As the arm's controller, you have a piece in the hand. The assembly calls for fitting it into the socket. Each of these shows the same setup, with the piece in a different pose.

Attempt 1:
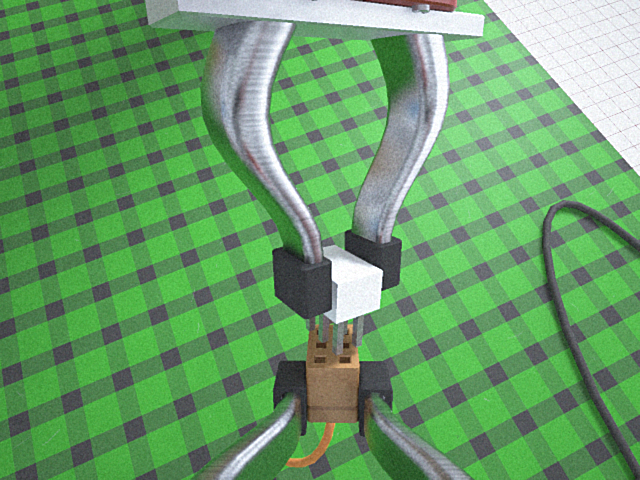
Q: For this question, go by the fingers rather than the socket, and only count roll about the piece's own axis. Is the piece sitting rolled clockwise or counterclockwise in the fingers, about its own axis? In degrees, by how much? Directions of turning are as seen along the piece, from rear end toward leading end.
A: Clockwise, 1 deg
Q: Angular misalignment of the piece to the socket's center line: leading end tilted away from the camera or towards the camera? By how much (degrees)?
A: 0 deg
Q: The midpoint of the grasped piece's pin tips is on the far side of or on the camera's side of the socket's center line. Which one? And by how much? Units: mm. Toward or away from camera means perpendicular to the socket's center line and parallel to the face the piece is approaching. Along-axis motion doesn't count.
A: 0.0 mm
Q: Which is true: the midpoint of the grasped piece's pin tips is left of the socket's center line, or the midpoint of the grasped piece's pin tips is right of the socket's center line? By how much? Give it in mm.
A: Right, 0.1 mm
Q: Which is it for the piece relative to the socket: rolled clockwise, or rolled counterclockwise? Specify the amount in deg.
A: Counterclockwise, 35 deg
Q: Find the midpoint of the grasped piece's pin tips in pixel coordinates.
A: (332, 336)
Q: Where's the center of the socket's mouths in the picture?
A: (332, 344)

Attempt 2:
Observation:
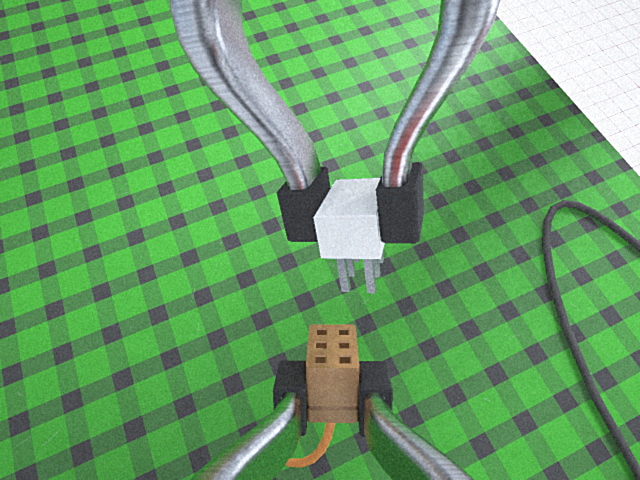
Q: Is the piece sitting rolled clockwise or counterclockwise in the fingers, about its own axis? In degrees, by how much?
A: Counterclockwise, 1 deg
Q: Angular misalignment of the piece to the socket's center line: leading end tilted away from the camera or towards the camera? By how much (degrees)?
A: Away, 10 deg
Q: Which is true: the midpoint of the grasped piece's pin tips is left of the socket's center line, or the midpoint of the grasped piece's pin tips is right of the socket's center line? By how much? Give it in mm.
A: Right, 10.1 mm
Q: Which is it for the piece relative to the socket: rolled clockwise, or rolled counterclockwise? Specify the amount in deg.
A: Clockwise, 15 deg
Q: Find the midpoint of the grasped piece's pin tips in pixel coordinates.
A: (363, 274)
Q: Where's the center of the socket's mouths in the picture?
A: (332, 344)

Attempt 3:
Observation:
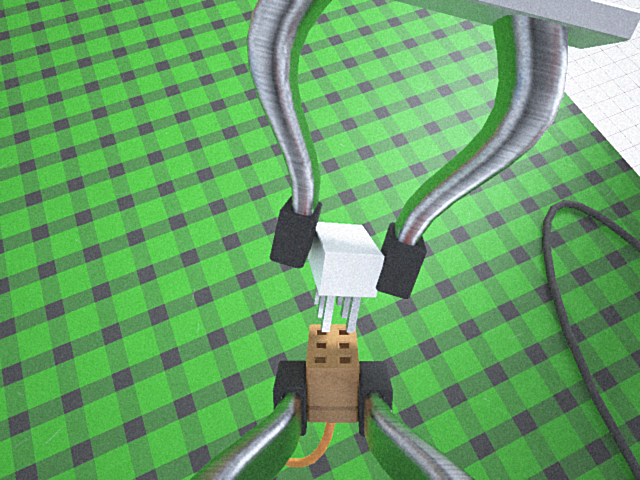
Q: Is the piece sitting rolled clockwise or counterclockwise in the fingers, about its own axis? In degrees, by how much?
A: Counterclockwise, 17 deg
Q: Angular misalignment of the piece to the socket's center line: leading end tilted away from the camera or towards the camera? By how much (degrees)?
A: 0 deg
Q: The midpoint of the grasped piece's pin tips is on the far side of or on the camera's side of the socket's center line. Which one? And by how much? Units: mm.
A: Camera's side, 1.9 mm
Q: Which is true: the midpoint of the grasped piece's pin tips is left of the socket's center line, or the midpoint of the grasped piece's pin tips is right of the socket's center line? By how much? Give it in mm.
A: Right, 0.1 mm
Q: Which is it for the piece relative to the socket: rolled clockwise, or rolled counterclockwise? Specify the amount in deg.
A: Counterclockwise, 11 deg
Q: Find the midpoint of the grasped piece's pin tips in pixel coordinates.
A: (332, 315)
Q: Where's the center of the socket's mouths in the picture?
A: (332, 344)
